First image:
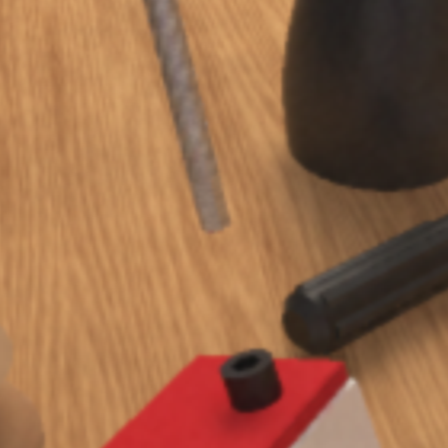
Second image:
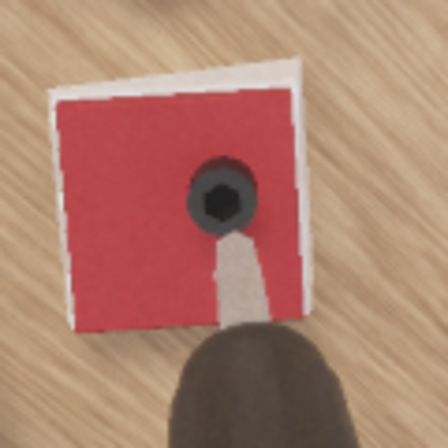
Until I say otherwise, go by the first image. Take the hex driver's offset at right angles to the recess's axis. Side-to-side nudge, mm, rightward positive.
-3 mm
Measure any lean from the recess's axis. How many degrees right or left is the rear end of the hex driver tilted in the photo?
4° right.
